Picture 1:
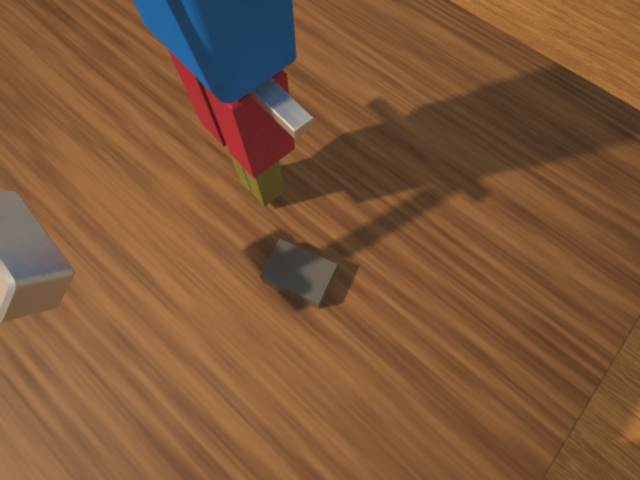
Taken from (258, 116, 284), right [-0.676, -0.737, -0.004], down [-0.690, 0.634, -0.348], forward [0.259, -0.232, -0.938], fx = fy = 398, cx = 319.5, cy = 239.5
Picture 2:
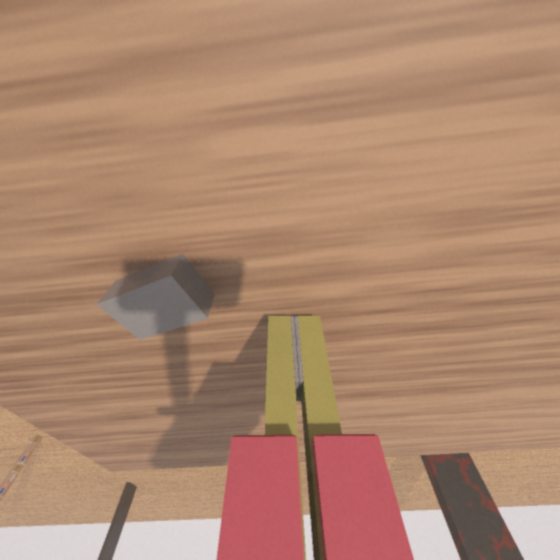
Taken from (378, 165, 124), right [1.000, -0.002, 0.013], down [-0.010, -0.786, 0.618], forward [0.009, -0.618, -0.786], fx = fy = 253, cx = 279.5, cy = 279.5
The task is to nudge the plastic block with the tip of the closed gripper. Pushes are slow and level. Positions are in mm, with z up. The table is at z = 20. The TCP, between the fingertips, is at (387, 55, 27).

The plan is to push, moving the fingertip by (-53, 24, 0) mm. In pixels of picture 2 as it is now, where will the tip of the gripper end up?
(190, 296)

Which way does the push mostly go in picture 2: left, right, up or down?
left

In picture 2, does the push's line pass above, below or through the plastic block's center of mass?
Above it

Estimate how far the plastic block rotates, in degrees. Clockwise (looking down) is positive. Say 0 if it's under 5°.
-18
